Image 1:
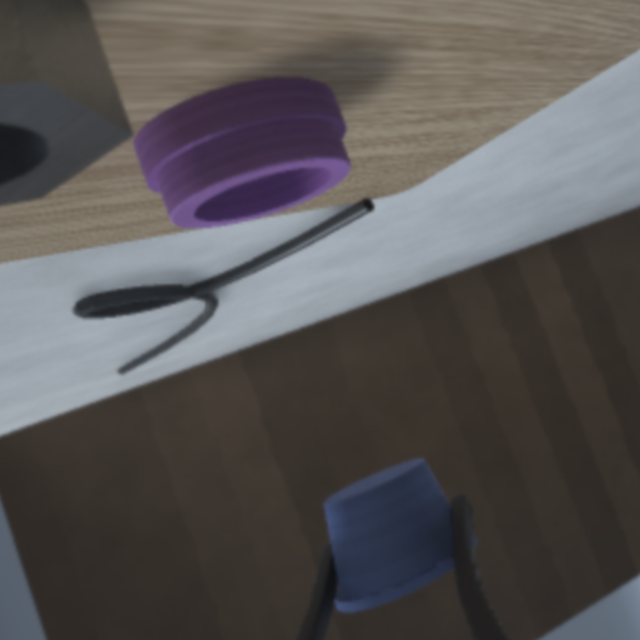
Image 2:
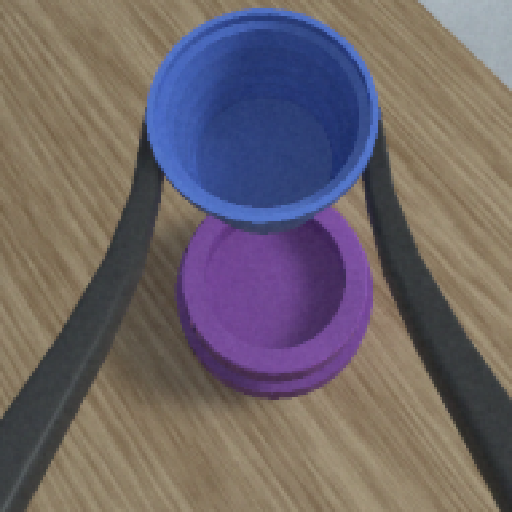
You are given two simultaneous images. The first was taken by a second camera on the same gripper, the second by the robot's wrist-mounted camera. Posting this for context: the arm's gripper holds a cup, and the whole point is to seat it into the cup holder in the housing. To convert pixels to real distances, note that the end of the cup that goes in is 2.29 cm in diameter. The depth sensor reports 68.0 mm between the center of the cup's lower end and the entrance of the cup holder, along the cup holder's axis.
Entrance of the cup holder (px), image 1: (265, 195)
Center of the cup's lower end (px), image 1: (374, 479)
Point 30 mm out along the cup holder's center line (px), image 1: (310, 318)
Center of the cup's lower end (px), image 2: (264, 161)
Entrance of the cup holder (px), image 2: (274, 274)
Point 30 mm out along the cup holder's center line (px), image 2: (275, 228)
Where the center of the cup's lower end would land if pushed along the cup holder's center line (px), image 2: (266, 285)
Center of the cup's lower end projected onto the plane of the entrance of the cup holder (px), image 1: (268, 191)

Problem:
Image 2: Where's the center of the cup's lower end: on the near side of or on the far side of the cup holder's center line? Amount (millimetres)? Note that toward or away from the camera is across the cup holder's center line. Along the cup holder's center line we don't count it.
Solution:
Near side, 2.4 mm

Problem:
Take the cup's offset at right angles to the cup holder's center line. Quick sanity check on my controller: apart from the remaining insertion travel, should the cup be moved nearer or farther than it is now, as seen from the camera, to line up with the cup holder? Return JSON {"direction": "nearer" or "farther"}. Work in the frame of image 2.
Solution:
{"direction": "farther"}
